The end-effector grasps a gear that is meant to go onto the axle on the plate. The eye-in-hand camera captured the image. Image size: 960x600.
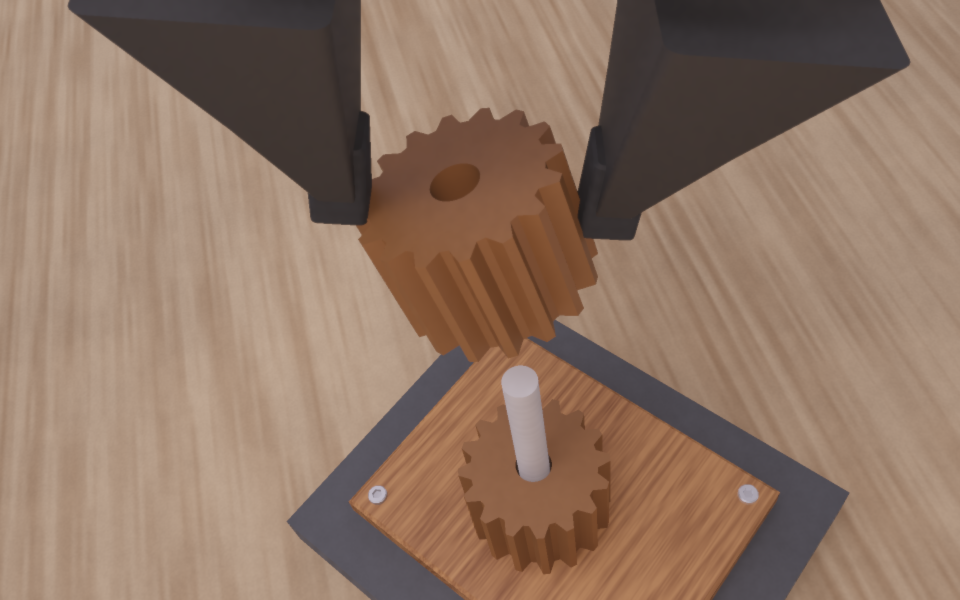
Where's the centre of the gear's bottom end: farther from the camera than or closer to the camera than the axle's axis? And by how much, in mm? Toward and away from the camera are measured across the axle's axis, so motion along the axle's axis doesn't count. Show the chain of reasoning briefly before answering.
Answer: Leading end at (501,279), axle at (519,381)
Gap along the axis ≈ 24.2 mm
Pushed straight on, it lands at (513,355)
Its miss has a component of 27.0 px farther from the camera
Scale that way ≈ 4.56 px/mm
Offset = 27.0 / 4.56 = 5.9 mm
Answer: farther, 5.9 mm
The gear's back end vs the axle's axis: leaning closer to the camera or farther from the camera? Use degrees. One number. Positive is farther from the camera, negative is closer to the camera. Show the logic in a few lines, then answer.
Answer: Leading end at (501,279)
20 mm back along its center line: (461,196)
If it were straight, that would be at (487,200)
The difference has a component of 11.4 px farther from the camera
At about 4.92 px/mm, that's 11.4 / 4.92 = 2.3 mm
Its back end leans asin(2.3 / 20) = 7° that way, so its leading end points closer to the camera
Answer: 7
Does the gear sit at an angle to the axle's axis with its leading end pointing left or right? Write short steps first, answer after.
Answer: Leading end at (501,279)
20 mm back along its center line: (461,196)
If it were straight, that would be at (487,200)
The difference has a component of 25.4 px left
At about 6.62 px/mm, that's 25.4 / 6.62 = 3.8 mm
Its back end leans asin(3.8 / 20) = 11° that way, so its leading end points right
Answer: right
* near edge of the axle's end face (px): (522,397)
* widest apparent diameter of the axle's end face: 37 px
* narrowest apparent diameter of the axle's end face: 32 px
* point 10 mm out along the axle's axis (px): (515,353)
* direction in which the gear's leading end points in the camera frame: [0.32, 0.62, 0.72]
